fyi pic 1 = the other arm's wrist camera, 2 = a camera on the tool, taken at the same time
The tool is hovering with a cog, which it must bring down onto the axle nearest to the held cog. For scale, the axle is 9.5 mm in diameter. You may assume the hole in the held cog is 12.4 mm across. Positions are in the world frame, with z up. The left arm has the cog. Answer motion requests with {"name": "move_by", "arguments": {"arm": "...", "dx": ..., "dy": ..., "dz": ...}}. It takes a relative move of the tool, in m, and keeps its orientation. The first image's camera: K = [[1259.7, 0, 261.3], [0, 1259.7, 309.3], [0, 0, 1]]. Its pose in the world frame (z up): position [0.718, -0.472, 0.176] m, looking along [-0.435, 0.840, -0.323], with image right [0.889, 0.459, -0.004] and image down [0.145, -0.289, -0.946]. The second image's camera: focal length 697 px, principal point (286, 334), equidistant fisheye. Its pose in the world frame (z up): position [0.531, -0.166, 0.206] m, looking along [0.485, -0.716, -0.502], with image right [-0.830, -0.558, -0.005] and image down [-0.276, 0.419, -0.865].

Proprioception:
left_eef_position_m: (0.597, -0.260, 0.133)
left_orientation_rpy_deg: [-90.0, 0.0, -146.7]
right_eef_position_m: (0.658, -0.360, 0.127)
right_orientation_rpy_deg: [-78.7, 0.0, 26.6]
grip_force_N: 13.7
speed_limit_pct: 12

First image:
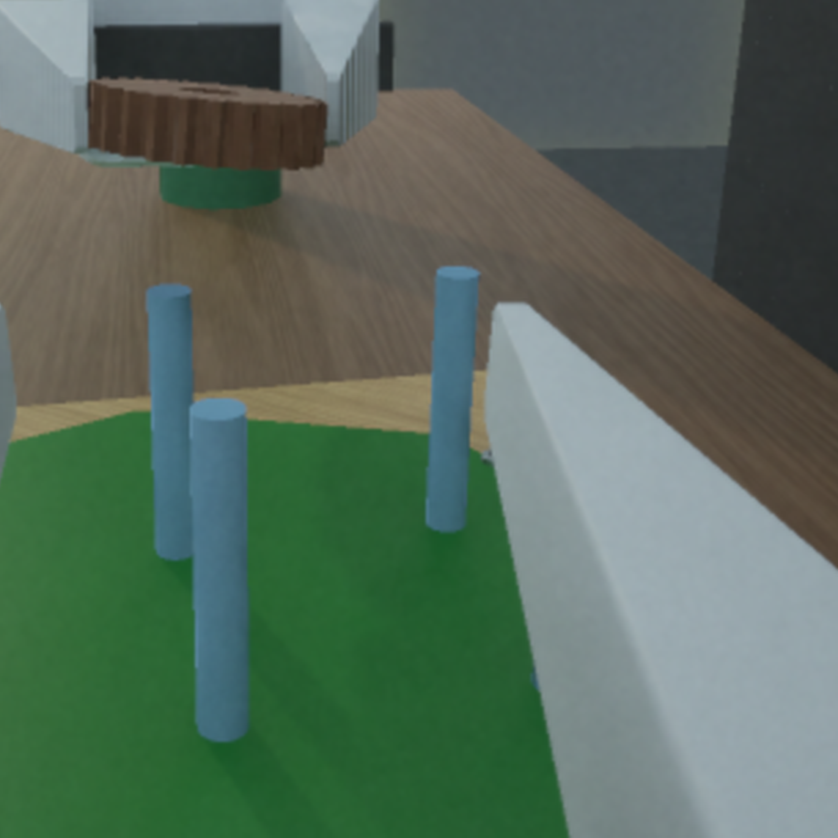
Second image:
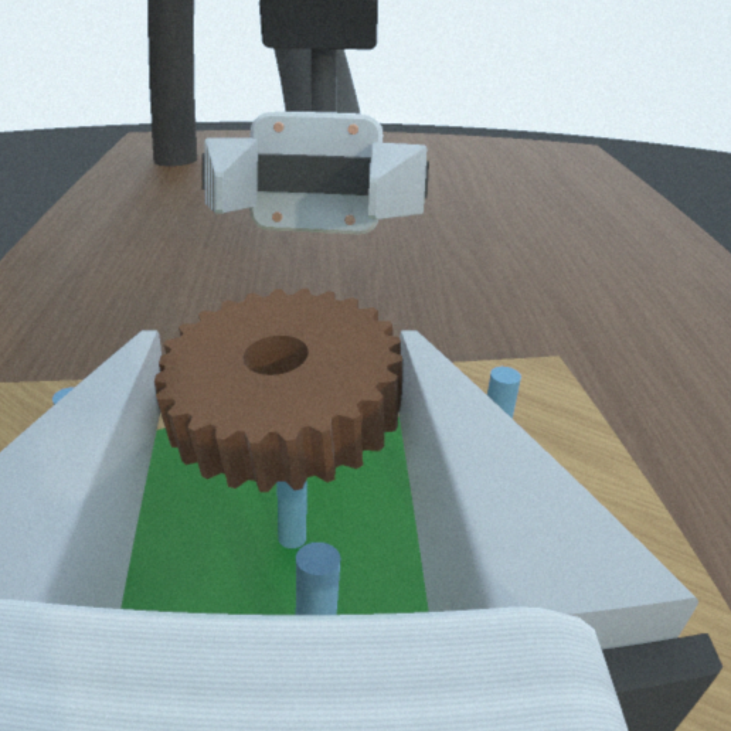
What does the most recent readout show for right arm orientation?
[-78.7, 0.0, 26.6]

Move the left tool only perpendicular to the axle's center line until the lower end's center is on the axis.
{"name": "move_by", "arguments": {"arm": "left", "dx": -0.013, "dy": 0.006, "dz": 0.000}}
